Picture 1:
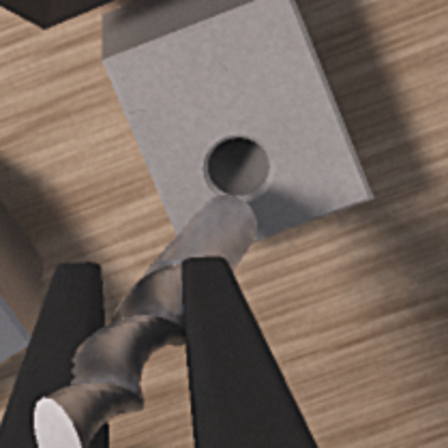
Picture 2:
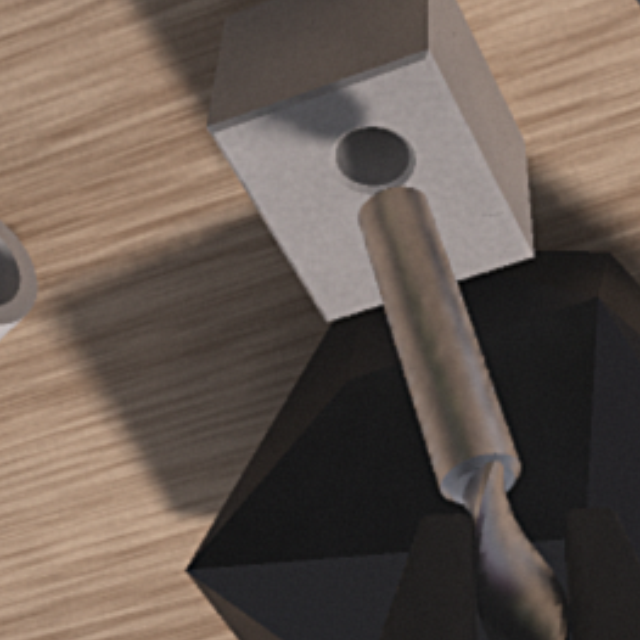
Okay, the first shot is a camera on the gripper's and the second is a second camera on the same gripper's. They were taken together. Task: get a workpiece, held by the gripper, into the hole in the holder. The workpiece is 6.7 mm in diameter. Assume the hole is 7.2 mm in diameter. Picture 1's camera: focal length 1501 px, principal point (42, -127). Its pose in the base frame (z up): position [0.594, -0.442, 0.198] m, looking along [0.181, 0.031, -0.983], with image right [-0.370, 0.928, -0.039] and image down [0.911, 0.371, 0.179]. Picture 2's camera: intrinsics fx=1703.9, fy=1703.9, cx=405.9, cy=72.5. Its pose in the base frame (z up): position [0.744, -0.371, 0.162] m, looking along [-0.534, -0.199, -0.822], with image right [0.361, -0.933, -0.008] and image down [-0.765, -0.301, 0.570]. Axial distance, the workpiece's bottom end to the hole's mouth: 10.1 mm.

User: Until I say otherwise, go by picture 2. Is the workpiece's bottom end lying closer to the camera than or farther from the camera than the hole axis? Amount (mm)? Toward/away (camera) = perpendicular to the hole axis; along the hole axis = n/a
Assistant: 2.6 mm closer

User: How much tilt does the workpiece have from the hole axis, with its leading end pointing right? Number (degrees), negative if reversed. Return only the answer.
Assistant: -15.1

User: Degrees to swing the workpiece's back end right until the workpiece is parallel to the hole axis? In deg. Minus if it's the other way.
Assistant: -15.1

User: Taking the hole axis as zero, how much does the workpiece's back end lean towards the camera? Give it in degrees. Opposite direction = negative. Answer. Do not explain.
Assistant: -9.4

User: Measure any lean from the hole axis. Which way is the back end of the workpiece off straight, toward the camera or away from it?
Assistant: Away from the camera, by 9.4°.
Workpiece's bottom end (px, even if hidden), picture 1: (228, 223)
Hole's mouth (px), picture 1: (239, 168)
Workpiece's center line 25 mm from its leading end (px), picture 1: (182, 283)
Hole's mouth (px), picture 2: (372, 160)
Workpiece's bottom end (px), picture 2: (391, 206)
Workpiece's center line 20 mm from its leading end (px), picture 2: (449, 383)
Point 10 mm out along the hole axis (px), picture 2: (369, 227)
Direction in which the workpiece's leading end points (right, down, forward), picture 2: [-0.25, -0.68, 0.69]
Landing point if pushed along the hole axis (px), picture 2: (393, 139)
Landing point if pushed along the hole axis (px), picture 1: (220, 188)
